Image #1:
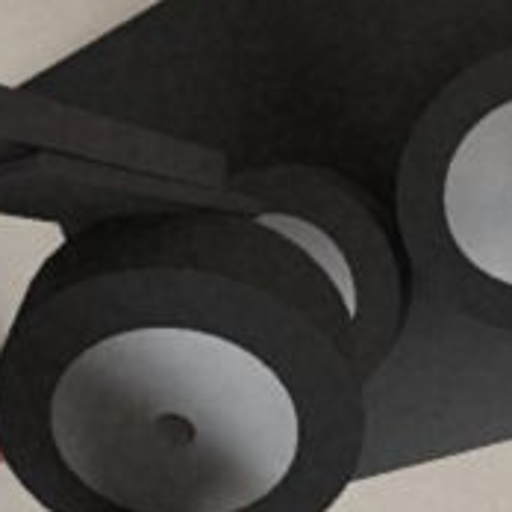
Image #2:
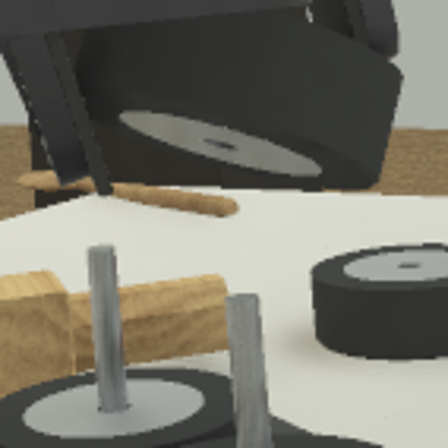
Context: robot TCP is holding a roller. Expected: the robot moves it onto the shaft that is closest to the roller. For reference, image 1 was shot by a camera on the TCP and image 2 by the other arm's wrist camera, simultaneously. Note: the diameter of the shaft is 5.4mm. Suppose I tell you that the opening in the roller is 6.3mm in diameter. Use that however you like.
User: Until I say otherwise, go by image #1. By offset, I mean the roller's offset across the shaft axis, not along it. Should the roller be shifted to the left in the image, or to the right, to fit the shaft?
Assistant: It should be shifted to the left.

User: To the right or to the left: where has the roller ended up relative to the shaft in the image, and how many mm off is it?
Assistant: To the right, 2 mm

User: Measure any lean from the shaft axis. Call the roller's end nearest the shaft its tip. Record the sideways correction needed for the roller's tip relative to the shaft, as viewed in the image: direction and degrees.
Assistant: Right, 15°

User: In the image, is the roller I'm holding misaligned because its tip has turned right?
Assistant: No

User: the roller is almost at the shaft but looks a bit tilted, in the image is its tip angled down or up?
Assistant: its tip is angled up.

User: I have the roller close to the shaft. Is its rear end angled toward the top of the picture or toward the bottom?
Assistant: Bottom

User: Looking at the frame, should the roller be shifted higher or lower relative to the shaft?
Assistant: Lower

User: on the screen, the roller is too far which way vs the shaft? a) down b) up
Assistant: b
